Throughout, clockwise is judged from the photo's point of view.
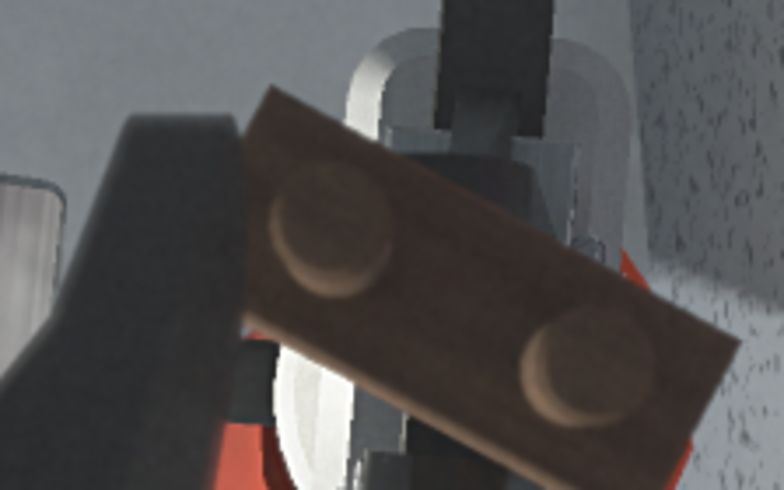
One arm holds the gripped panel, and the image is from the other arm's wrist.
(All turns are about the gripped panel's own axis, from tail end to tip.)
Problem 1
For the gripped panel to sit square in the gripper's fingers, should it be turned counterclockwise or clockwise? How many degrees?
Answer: counterclockwise, 23°

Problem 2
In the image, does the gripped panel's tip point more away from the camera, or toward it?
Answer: toward
